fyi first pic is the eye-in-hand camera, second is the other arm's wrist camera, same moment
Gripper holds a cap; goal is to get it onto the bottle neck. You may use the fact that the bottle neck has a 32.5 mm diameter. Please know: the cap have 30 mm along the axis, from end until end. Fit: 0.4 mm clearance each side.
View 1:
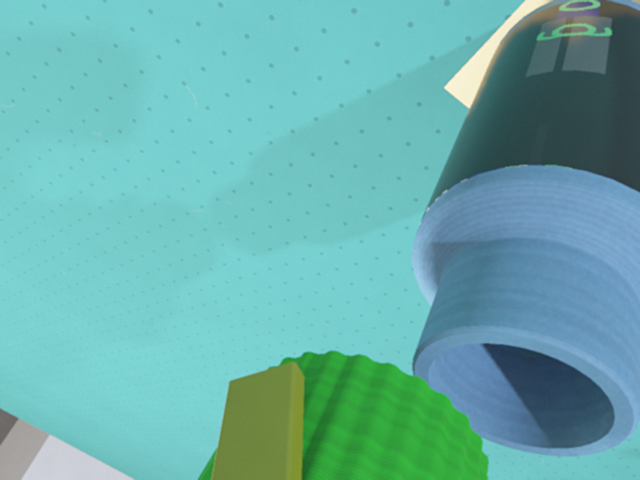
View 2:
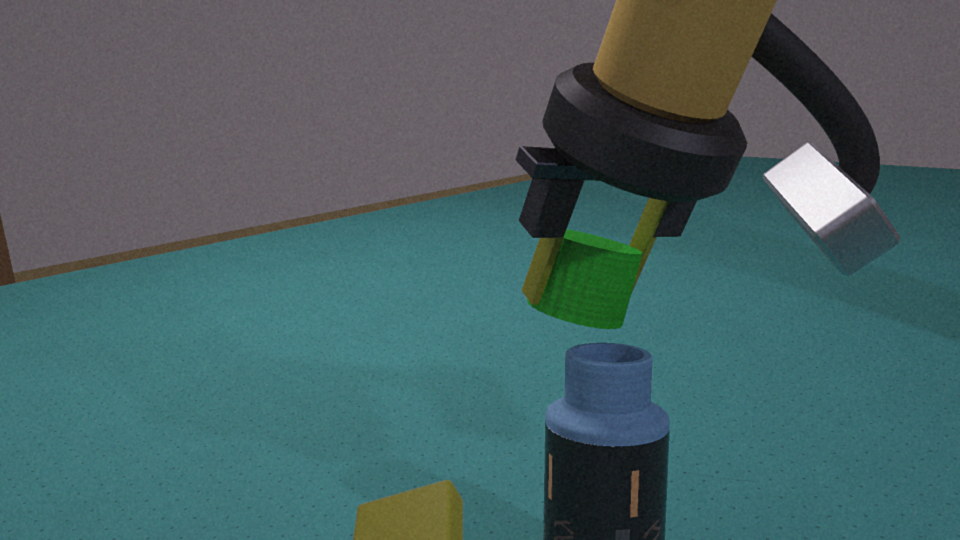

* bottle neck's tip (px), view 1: (514, 399)
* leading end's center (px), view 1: (362, 443)
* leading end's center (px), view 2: (574, 312)
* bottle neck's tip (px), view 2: (608, 352)
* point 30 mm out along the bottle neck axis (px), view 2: (610, 274)
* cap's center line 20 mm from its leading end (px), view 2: (587, 264)
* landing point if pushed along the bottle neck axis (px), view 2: (573, 340)
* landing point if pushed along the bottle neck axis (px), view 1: (385, 384)
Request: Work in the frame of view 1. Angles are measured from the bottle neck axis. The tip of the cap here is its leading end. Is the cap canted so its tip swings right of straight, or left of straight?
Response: Left
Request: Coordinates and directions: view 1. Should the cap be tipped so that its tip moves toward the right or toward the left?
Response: Its tip should move toward the right.
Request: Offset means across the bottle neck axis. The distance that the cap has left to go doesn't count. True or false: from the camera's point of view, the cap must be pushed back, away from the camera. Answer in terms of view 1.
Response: False
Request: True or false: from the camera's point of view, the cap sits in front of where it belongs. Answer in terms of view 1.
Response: False
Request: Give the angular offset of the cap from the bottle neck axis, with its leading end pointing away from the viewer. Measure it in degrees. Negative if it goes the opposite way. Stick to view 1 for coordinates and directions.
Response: 13
